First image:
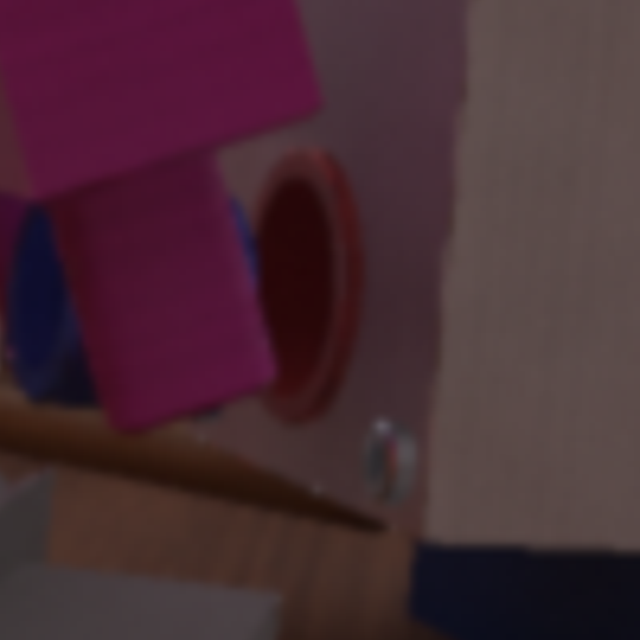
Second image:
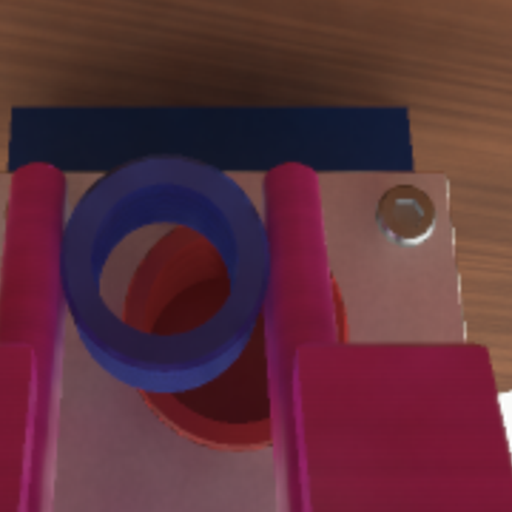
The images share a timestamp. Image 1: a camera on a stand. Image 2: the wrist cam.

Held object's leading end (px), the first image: x=211, y=306
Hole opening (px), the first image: x=290, y=286
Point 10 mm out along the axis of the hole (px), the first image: x=184, y=280
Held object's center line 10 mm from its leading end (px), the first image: x=101, y=296
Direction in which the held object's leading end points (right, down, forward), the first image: [0.96, 0.09, 0.25]
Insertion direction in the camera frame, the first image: [0.97, 0.06, 0.25]
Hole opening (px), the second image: x=234, y=324
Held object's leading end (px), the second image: x=164, y=289
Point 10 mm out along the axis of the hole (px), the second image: x=239, y=303
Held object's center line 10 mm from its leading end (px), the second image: x=164, y=269
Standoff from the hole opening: 10 mm
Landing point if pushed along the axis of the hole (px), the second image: x=164, y=311
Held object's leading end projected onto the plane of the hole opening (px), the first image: x=322, y=312
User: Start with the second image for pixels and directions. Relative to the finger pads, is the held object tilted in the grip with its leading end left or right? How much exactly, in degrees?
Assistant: 0 degrees
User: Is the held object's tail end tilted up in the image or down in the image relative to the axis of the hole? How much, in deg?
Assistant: 2 degrees down
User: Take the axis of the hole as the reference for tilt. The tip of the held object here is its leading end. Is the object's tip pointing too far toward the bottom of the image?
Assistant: No
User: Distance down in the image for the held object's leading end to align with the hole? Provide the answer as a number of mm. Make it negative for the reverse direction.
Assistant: 1
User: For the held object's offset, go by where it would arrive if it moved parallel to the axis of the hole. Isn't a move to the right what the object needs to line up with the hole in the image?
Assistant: Yes
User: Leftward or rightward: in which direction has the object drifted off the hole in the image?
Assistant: Leftward
